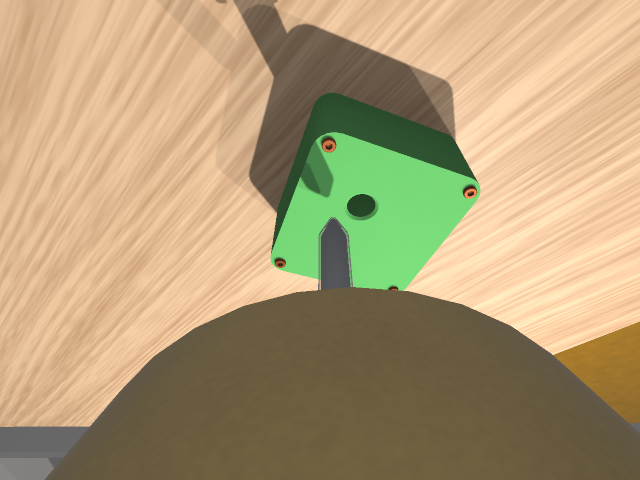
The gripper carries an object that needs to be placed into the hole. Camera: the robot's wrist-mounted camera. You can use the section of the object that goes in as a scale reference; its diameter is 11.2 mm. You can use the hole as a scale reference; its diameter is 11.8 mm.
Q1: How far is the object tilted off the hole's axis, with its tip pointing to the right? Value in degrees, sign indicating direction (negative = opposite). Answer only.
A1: -0.3
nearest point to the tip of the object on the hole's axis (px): [363, 221]
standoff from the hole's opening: 8.7 mm

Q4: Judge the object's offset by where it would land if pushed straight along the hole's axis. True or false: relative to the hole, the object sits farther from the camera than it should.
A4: False

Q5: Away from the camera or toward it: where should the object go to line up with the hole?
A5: Away from it
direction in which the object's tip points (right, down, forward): [-0.01, -0.68, 0.74]

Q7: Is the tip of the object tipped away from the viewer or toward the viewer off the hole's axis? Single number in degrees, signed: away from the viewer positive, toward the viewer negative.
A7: 0.2

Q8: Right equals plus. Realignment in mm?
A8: 11.7 mm

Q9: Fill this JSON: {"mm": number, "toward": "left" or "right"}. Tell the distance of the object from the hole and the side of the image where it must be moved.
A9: {"mm": 11.7, "toward": "right"}
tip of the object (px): [333, 219]
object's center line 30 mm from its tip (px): [335, 277]
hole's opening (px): [361, 207]
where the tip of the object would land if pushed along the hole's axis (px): [332, 206]
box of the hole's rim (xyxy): [346, 195, 375, 218]
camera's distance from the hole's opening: 15.0 cm
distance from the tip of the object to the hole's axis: 11.8 mm
